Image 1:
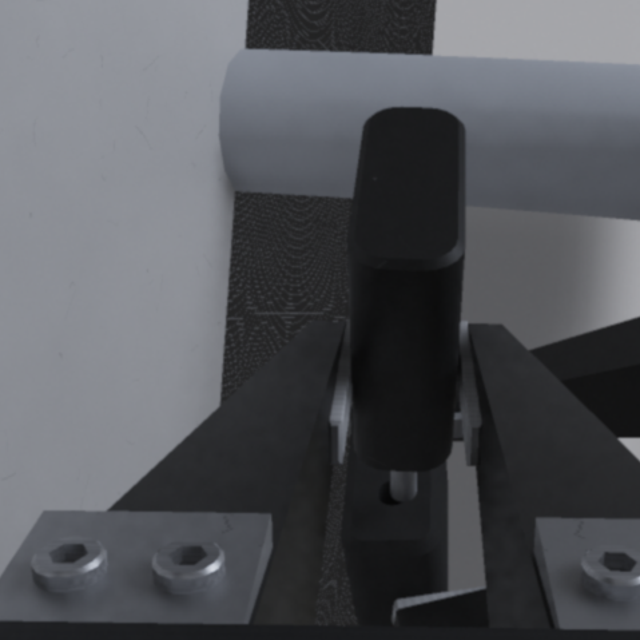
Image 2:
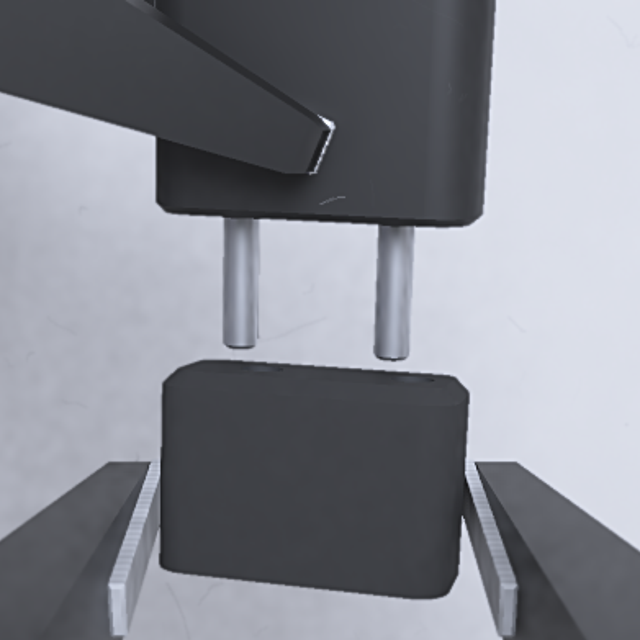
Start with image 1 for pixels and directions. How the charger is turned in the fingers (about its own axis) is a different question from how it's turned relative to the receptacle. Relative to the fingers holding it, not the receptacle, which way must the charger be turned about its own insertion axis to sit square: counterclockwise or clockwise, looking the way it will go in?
Counterclockwise
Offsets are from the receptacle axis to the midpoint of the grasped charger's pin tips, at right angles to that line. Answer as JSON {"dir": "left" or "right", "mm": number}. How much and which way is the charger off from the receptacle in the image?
{"dir": "right", "mm": 1.8}
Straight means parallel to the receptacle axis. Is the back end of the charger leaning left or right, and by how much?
Right, 5°
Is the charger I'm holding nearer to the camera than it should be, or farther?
It's nearer than it should be.
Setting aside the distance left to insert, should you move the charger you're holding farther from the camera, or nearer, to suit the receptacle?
Farther
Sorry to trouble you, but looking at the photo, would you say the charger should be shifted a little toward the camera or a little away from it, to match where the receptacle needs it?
away
